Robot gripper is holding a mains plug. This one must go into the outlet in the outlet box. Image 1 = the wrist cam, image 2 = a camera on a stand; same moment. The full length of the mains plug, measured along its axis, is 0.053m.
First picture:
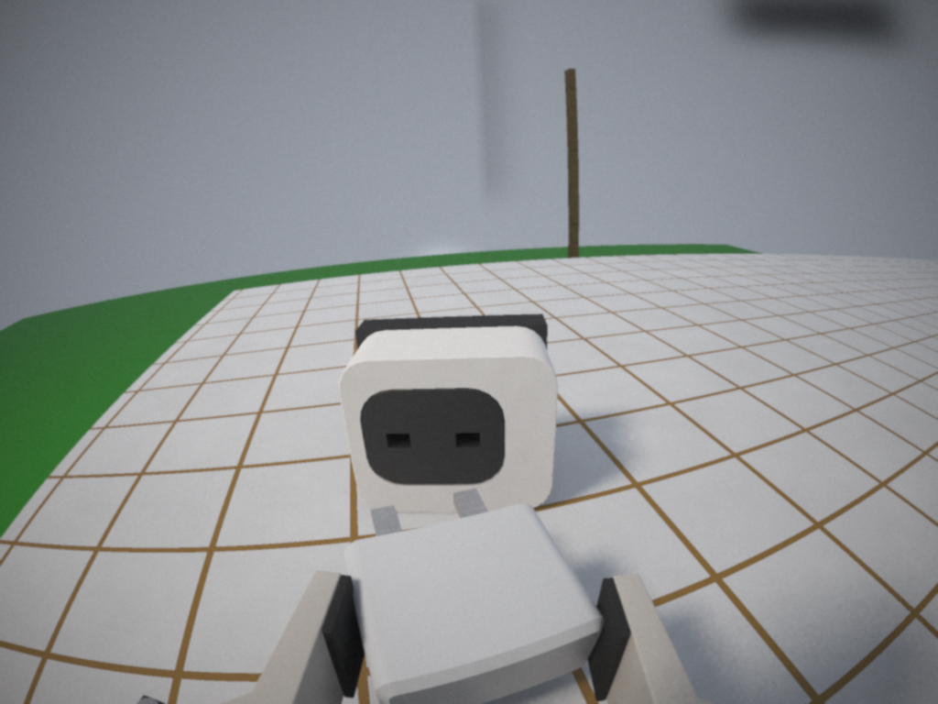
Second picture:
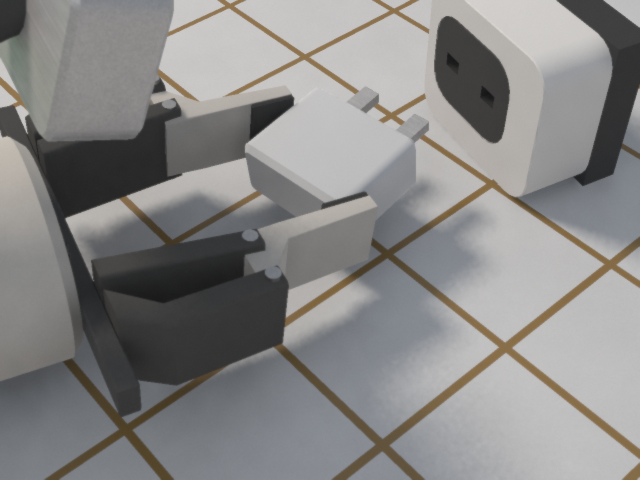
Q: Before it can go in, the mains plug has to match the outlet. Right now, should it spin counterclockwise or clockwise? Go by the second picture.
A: counterclockwise
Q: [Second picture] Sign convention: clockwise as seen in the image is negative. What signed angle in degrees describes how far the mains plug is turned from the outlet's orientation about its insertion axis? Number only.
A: -2.2
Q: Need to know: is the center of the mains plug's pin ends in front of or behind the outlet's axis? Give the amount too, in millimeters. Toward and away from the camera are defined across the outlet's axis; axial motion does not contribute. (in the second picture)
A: 0 mm
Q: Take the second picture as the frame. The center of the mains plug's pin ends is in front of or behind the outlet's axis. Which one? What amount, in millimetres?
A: 0 mm
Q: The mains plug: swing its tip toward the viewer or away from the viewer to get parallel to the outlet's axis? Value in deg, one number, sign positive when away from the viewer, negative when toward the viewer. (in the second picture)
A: -10.5
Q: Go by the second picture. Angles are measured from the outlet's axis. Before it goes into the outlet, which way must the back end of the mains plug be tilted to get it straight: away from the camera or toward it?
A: The back end must be tilted 10.5° away from the camera.
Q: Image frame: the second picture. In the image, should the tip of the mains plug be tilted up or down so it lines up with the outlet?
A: down
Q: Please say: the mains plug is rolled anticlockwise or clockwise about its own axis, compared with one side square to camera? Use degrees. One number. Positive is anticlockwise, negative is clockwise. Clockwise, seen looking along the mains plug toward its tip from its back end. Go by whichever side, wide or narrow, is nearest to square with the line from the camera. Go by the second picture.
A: 33.5
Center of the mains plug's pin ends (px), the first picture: (423, 503)
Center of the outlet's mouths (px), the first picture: (432, 440)
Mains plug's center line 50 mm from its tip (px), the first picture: (493, 672)
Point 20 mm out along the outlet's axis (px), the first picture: (426, 478)
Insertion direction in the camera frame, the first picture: [0.02, -0.36, 0.93]
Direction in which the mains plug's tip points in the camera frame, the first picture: [-0.33, -0.44, 0.84]
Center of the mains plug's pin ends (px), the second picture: (397, 107)
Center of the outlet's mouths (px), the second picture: (469, 80)
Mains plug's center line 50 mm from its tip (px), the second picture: (298, 193)
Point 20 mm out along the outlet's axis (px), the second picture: (420, 96)
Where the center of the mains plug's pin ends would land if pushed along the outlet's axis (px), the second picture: (469, 82)
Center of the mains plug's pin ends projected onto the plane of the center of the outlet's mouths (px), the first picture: (434, 443)
